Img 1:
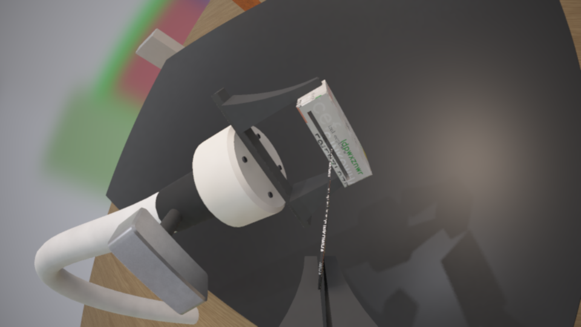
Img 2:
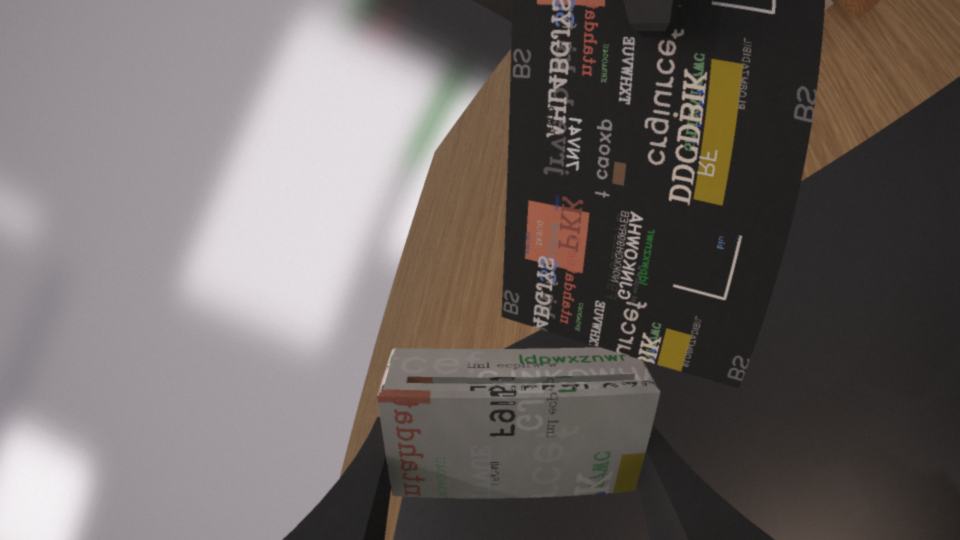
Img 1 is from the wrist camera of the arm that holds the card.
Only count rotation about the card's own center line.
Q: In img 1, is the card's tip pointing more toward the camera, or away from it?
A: Away
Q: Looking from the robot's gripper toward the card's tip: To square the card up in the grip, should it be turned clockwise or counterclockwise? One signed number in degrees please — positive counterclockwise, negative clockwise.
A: 0
